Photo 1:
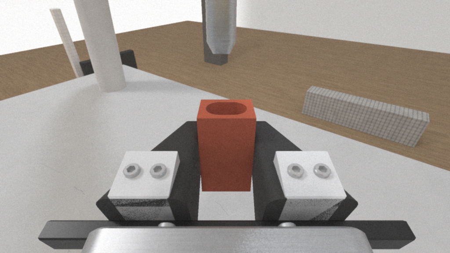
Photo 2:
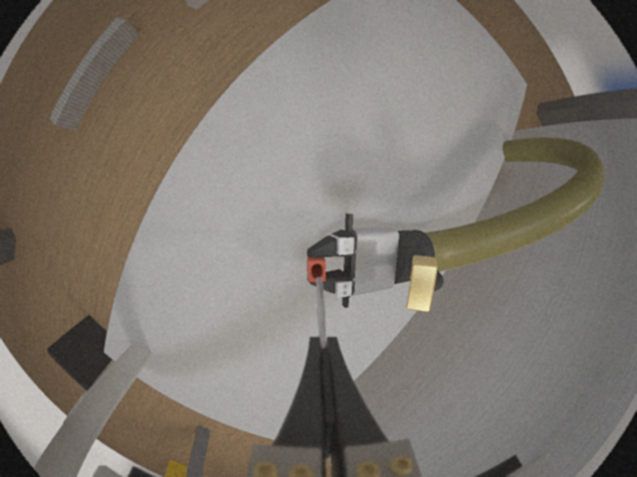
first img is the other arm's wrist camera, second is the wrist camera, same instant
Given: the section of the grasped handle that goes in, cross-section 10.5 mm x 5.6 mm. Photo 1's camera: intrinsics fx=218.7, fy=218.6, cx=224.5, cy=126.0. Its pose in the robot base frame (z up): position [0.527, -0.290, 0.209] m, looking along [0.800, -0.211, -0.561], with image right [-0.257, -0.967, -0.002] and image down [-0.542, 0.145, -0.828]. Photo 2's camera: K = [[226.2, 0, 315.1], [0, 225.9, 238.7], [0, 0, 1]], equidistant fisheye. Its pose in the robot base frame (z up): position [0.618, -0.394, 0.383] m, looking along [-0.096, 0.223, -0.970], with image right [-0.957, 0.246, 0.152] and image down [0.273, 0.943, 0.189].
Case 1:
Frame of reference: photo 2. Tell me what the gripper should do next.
Swing the grasped handle's tail end 4° right, pivoting on its leading end. Then slide it straight in.
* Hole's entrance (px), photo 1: (226, 108)
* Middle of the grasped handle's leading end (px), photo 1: (221, 53)
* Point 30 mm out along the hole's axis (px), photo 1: (226, 29)
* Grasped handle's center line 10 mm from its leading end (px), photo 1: (221, 23)
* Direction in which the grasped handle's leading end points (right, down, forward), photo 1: [0.00, 0.90, 0.43]
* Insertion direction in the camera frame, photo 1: [0.00, 0.86, 0.50]
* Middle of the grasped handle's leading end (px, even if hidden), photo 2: (319, 280)
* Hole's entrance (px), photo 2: (317, 271)
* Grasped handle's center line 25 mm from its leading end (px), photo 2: (319, 291)
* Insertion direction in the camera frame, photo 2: [-0.08, -0.19, 0.98]
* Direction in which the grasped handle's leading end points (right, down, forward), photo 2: [0.00, -0.19, 0.98]
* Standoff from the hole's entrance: 22 mm
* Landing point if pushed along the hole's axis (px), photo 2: (317, 273)
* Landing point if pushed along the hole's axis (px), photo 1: (221, 108)
